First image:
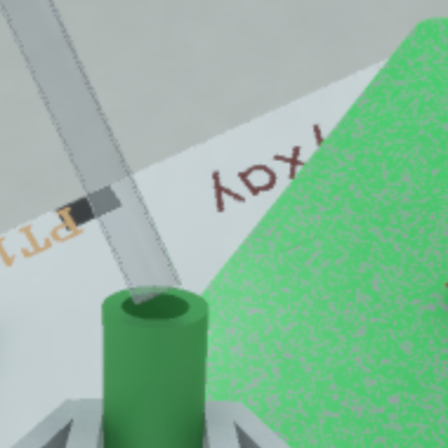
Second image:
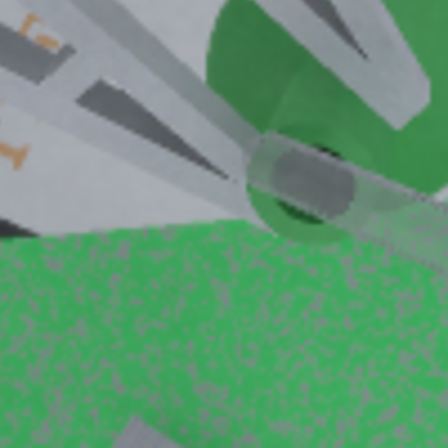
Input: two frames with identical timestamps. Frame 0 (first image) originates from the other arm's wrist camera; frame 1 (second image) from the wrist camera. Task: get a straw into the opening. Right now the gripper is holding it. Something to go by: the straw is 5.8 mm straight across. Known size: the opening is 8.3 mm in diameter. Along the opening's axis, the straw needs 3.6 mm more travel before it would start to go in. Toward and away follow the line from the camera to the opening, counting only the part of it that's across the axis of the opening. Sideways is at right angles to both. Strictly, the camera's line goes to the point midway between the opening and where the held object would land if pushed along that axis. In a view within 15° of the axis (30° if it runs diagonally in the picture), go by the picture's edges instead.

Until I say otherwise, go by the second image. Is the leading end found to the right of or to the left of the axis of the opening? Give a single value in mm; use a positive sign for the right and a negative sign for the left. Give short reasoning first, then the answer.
Leading end at (269,161), opening at (313,184)
Gap along the axis ≈ 3.6 mm
Pushed straight in, it lands at (273,151)
Its miss has a component of 49.2 px to the left
Scale that way ≈ 10.46 px/mm
Offset = 49.2 / 10.46 = 4.7 mm
Answer: -4.7

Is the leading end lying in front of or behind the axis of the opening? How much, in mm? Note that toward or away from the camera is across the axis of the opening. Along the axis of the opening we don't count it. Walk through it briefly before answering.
The second image: leading end at (269,161), opening at (313,184)
The first image: leading end at (158,294), opening at (155,305)
Let g be the gap along the axis, d the offset away from the second image's camera, and s the offset to the right in the second image
s ≈ -4.7 mm
In the second image it looks -0.6 mm out along the axis: 0.31 g + 0.95 d + 0.04 s = -0.6
In the first image it looks 1.3 mm out along the axis: 0.92 g + 0.15 d + 0.36 s = 1.3
Solving: g = 3.5 mm, d = -1.6 mm
Answer: in front, 1.6 mm

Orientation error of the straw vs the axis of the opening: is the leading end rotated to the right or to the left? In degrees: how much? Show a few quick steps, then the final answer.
Leading end at (269,161)
30 mm back along its center line: (432,234)
If it were straight, that would be at (219,261)
The difference has a component of 185.1 px to the right
At about 12.23 px/mm, that's 185.1 / 12.23 = 15.1 mm
Its back end leans asin(15.1 / 30) = 30° that way, so its leading end points to the left
Answer: left, 30°

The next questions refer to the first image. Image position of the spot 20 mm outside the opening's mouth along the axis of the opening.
(158,140)

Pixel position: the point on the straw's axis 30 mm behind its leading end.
(48,52)

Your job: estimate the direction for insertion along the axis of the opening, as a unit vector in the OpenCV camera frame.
[-0.02, 0.90, 0.44]

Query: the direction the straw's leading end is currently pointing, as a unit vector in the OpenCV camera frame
[0.41, 0.91, 0.04]

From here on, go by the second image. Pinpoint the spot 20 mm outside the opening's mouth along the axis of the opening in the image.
(287,247)

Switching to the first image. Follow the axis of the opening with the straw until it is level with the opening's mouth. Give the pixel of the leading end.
(158,322)
